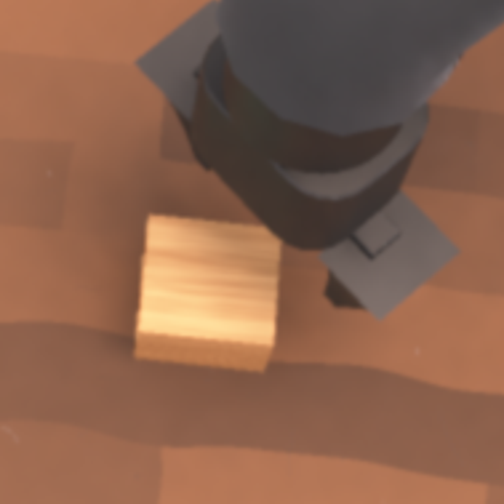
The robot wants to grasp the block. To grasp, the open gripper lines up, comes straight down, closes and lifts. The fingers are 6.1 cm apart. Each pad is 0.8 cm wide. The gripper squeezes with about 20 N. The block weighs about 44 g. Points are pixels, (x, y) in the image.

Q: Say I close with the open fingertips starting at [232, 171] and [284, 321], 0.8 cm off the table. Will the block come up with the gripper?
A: No
